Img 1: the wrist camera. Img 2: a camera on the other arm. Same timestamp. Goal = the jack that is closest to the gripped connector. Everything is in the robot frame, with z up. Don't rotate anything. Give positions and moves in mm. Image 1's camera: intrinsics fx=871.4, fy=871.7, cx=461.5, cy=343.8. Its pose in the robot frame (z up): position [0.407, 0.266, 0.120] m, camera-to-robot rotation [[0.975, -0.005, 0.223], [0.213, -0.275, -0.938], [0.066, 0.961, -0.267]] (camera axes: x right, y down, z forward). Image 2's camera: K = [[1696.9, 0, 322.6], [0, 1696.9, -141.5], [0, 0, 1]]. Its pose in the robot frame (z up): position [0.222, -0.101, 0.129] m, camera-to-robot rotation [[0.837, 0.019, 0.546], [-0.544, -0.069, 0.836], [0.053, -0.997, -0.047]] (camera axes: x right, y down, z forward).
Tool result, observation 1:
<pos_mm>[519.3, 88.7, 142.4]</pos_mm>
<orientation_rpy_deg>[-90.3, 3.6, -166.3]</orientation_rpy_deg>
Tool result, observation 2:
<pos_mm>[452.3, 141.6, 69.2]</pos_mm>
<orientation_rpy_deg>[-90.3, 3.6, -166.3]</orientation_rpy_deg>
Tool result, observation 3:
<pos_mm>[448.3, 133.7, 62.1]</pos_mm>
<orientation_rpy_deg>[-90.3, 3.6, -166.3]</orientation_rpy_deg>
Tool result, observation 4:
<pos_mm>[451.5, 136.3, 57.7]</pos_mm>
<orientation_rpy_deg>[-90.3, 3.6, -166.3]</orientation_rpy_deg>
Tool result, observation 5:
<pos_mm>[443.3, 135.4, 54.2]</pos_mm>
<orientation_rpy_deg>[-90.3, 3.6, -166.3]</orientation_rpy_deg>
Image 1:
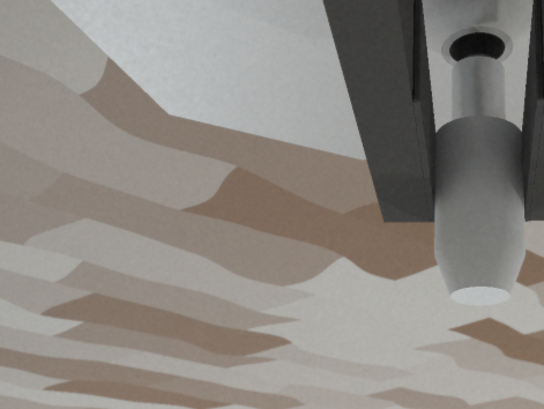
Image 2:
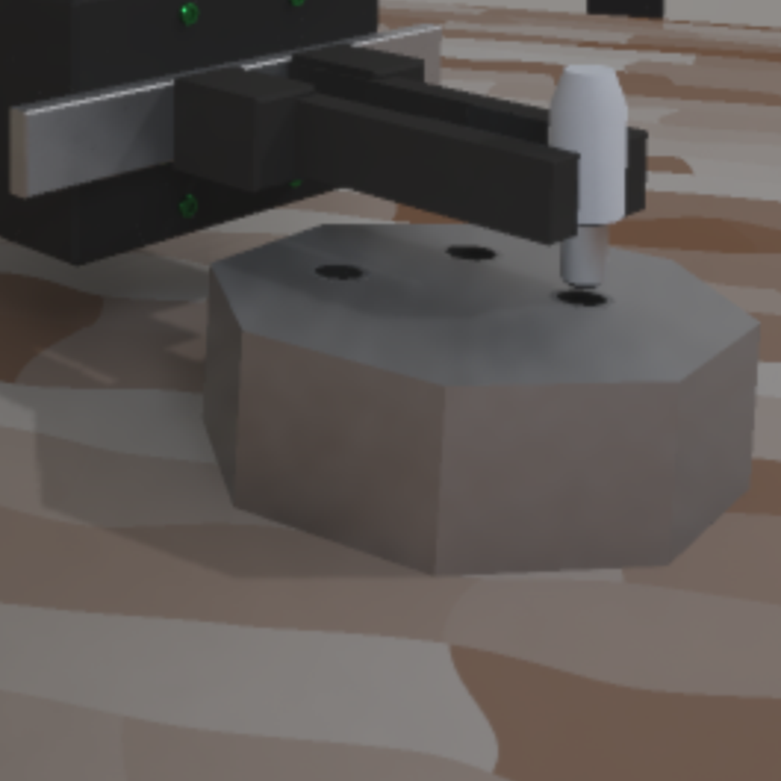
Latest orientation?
[-90.3, 3.6, -166.3]

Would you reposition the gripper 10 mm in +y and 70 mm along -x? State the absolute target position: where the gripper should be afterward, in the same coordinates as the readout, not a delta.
[373.3, 145.4, 54.2]

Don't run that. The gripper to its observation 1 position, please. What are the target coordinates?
[519.3, 88.7, 142.4]
